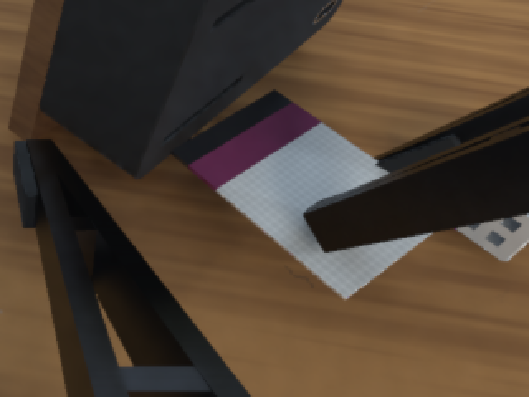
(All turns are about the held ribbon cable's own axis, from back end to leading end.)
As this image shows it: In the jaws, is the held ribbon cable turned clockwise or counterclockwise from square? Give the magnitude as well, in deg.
Counterclockwise, 25°
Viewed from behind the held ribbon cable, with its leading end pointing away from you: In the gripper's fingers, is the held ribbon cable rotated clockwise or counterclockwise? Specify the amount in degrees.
Counterclockwise, 25°
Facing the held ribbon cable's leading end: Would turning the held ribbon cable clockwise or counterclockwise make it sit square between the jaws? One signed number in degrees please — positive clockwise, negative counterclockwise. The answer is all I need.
-25
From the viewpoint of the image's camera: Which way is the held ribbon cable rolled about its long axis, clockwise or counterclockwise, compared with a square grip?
Counterclockwise
